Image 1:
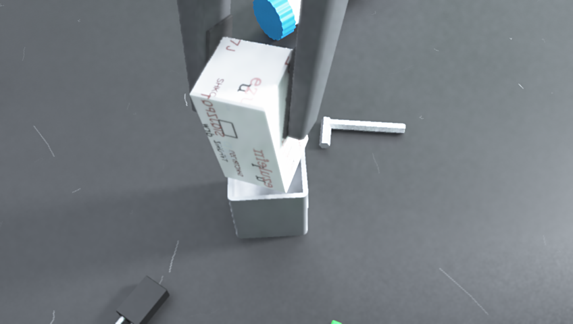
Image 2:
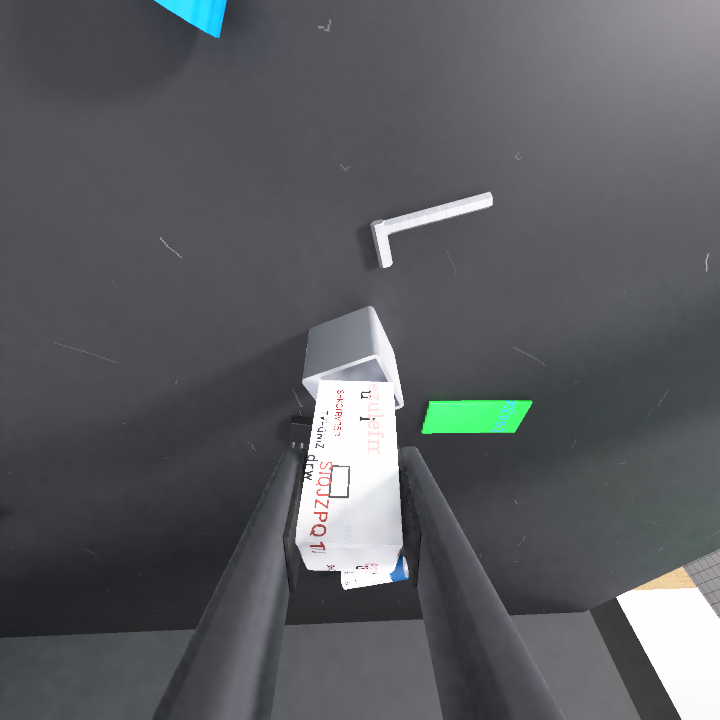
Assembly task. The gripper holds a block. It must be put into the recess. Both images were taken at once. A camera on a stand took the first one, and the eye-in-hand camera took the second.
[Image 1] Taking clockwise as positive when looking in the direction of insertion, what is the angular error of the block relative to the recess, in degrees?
23.1°

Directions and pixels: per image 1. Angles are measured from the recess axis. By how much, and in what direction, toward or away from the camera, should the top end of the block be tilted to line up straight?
2.2° away from the camera

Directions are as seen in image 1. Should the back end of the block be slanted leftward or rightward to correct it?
It should be slanted rightward.

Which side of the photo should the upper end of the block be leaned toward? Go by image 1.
The right.
